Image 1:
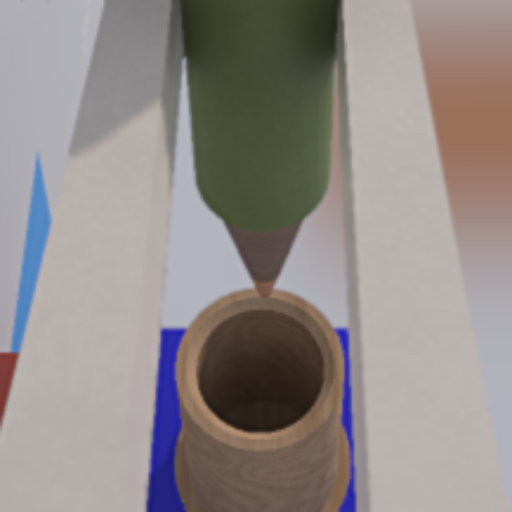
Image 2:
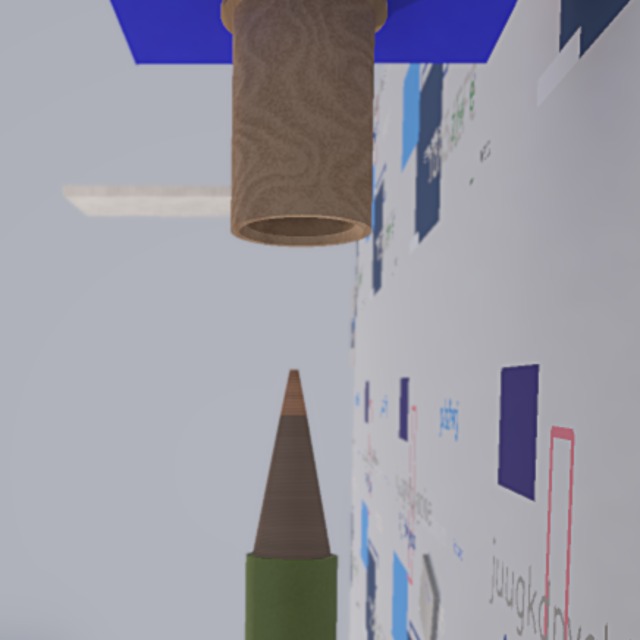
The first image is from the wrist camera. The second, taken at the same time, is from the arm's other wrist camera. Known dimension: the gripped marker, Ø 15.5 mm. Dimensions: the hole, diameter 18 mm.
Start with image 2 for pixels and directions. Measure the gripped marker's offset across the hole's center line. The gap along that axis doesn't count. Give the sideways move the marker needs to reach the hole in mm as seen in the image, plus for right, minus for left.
+0.8 mm

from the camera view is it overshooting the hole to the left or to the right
to the left
